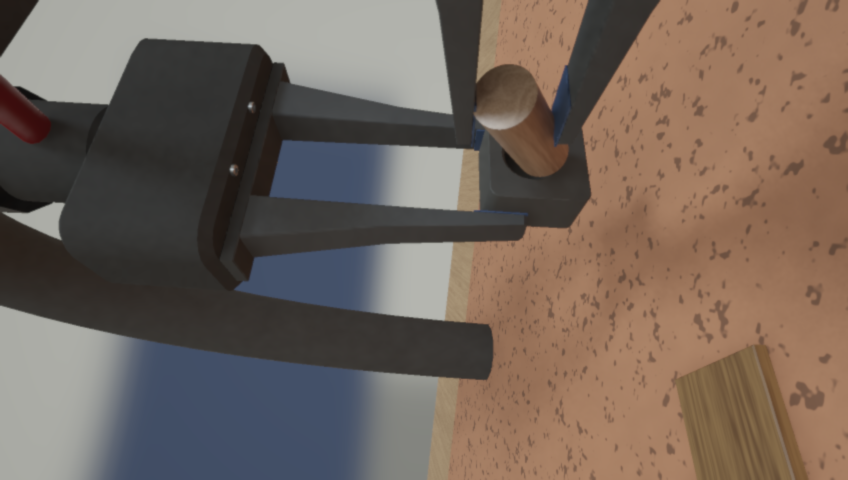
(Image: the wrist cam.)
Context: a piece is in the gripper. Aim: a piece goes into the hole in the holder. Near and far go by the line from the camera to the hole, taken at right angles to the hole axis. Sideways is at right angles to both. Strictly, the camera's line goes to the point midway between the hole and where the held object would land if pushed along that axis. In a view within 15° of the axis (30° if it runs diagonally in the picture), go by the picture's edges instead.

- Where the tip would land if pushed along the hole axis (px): [534, 167]

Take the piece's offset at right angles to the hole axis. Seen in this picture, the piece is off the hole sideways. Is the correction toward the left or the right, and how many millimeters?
Toward the left, 3.5 mm
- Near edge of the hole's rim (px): [522, 174]
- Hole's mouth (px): [531, 154]
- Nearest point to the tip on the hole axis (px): [538, 138]

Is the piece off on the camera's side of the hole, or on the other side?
the camera's side
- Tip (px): [542, 151]
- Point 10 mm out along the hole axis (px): [537, 140]

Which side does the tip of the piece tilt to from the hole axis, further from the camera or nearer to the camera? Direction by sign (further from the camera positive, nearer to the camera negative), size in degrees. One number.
28
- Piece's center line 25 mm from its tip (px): [527, 131]
